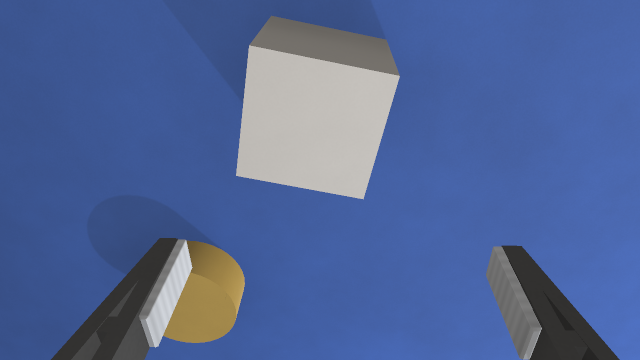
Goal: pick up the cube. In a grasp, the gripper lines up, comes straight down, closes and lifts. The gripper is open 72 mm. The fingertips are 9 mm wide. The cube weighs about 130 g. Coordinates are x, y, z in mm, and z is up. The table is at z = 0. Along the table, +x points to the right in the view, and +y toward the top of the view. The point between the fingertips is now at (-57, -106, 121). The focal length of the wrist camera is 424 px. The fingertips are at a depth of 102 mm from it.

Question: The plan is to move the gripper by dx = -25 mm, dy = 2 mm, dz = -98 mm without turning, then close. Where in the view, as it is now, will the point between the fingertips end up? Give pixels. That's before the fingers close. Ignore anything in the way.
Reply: (281, 100)

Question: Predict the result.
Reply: A finger hits the cube on the way in.

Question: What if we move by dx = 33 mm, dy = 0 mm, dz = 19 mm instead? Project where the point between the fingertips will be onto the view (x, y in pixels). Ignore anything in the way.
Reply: (503, 325)

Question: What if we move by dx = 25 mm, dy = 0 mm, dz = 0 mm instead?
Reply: (442, 259)

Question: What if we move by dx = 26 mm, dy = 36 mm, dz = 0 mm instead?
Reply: (475, 122)

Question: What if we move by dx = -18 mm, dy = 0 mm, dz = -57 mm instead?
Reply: (287, 147)
